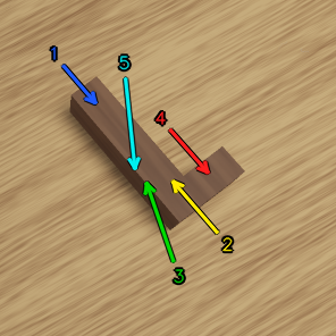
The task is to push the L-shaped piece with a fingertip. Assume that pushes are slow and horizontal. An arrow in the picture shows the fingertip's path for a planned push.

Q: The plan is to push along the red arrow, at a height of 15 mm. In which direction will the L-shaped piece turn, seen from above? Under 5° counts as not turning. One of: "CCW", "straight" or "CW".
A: CW
